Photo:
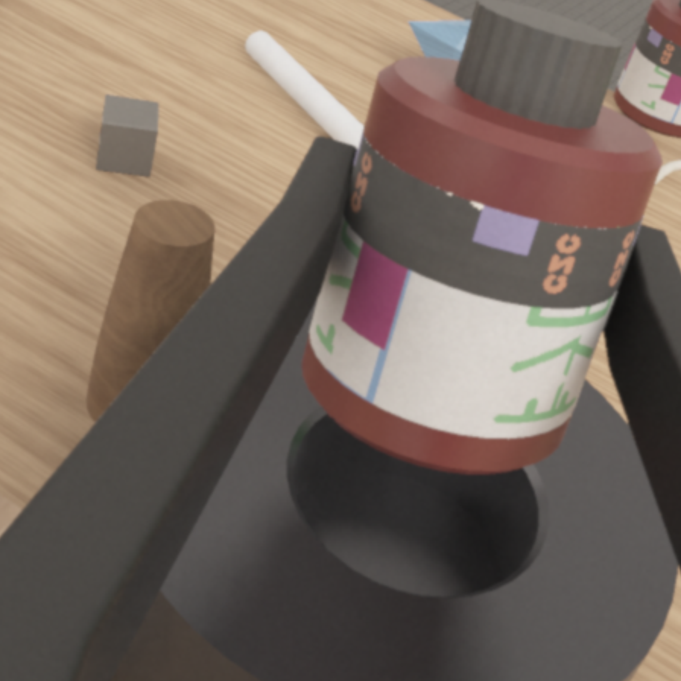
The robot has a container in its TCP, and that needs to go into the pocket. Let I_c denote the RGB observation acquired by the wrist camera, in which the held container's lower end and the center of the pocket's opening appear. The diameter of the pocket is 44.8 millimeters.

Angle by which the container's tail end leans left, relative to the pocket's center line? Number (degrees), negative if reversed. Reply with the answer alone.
3
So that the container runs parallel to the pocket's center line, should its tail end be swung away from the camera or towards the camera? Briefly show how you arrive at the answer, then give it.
If it were straight, the container would be seen about 50° from end-on
It's seen about 61° from end-on
Its tail end leans 61 - 50 = 11° away from the camera, so its leading end points towards the camera
Final answer: towards
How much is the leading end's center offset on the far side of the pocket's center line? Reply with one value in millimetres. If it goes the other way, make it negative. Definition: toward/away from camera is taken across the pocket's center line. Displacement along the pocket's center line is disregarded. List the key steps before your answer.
Leading end at [432, 399], pocket at [421, 481]
Gap along the axis ≈ 23.4 mm
Pushed straight in, it lands at [394, 498]
Its miss has a component of 25.7 px towards the camera
Scale that way ≈ 4.26 px/mm
Offset = 25.7 / 4.26 = 6.0 mm
Final answer: -6.0
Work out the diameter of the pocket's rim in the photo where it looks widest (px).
255
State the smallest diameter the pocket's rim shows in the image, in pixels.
186
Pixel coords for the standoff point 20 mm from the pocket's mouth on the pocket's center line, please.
[454, 399]
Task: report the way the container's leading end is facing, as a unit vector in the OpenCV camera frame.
[-0.28, 0.91, 0.30]
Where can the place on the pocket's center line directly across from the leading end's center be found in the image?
[459, 384]
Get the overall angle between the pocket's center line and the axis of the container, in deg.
12
